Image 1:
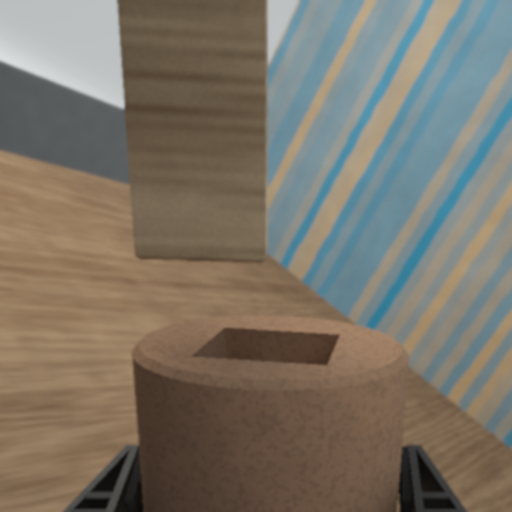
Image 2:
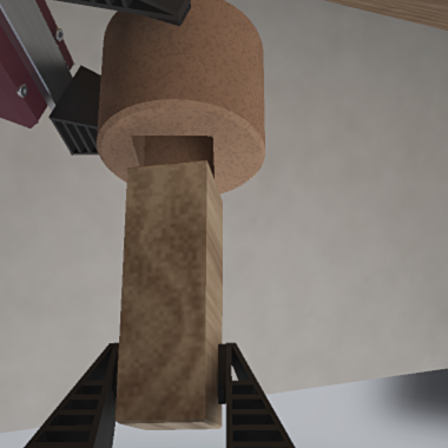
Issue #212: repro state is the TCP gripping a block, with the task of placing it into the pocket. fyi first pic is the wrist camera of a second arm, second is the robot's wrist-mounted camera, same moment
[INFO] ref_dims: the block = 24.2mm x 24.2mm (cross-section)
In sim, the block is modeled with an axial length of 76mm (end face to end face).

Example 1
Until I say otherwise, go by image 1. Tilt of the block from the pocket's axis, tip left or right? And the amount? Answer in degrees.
0°
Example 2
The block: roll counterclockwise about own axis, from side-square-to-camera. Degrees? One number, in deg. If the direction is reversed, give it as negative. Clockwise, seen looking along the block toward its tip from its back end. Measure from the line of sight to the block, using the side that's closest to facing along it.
-6
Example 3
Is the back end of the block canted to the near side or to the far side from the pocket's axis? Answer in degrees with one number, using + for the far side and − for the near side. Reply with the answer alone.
0
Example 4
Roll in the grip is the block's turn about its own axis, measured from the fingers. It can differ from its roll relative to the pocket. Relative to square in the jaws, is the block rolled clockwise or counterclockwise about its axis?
Counterclockwise
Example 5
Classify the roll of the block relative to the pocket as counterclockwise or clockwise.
Counterclockwise
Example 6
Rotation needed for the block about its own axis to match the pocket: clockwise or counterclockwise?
Clockwise
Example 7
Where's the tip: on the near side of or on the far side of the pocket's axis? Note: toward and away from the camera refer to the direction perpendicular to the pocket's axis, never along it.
Far side
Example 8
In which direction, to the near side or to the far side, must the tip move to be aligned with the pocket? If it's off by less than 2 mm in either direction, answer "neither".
Near side
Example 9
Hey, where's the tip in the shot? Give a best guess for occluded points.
[207, 254]
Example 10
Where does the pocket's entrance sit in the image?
[271, 344]
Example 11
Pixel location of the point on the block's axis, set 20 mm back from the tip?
[203, 147]
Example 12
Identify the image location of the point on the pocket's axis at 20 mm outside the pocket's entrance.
[271, 246]
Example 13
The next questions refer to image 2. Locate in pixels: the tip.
[177, 183]
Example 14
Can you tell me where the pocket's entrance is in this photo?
[175, 158]
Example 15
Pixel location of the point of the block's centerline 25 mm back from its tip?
[176, 257]
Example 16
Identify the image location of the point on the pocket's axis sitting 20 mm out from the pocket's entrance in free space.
[174, 211]
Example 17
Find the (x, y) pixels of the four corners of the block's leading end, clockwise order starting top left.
[130, 167], [205, 160], [219, 198], [154, 203]
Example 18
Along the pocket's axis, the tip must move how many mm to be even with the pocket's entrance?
17.5 mm
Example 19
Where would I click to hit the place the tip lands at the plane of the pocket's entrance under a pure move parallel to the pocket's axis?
[178, 134]
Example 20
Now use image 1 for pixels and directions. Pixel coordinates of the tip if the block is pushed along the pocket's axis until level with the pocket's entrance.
[209, 338]
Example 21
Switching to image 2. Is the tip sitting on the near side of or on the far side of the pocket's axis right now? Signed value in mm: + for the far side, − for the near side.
-13.9
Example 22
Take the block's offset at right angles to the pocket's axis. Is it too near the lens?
Yes
